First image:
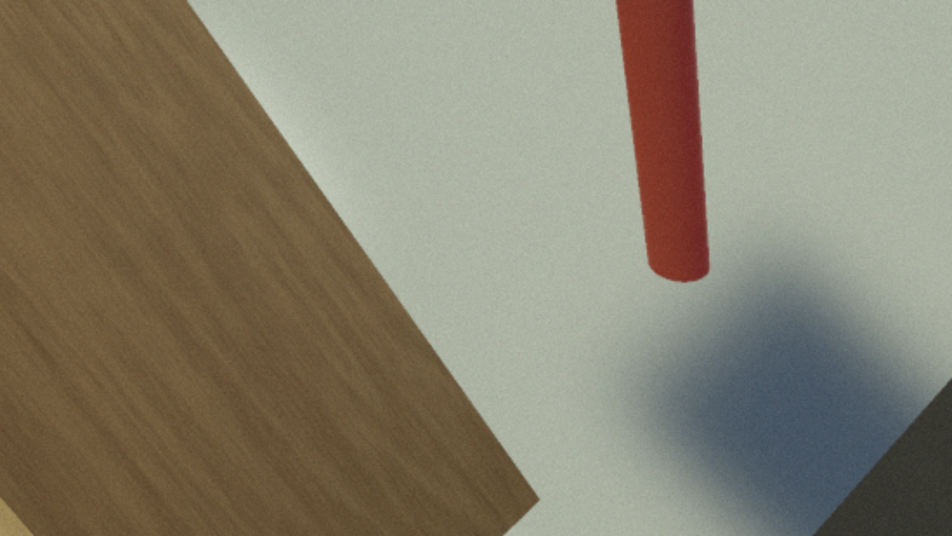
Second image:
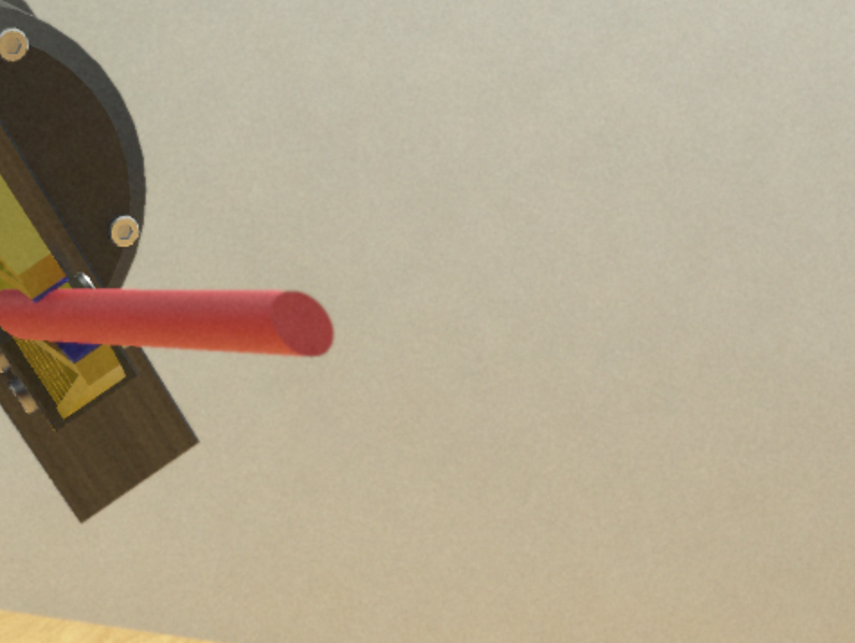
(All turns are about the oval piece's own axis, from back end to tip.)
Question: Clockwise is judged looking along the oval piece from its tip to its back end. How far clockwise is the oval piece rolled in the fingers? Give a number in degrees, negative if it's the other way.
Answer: -18
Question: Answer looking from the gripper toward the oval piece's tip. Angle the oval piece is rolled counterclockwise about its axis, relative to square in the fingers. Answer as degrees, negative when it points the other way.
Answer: -18
